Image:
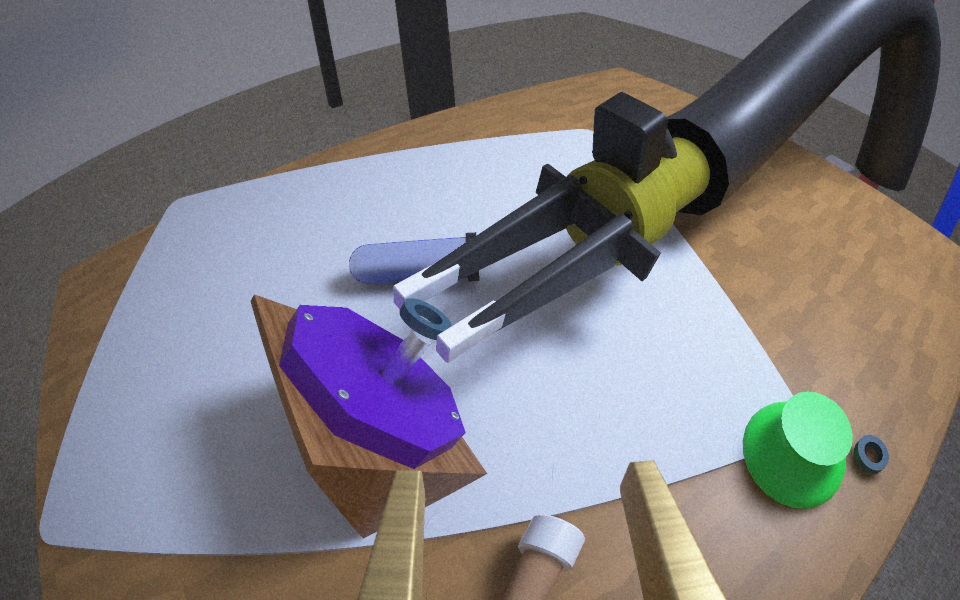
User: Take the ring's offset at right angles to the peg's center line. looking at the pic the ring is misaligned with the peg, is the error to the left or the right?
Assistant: to the left
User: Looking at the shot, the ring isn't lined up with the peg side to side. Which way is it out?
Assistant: Left
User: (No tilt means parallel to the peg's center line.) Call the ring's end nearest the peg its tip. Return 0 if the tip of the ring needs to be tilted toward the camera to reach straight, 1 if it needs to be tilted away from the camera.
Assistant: 0
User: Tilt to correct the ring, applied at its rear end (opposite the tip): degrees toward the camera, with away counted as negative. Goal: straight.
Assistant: -5°
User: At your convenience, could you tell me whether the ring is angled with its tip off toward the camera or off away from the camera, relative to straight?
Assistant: Away
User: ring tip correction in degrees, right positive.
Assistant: -6
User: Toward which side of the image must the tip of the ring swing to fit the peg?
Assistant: Left
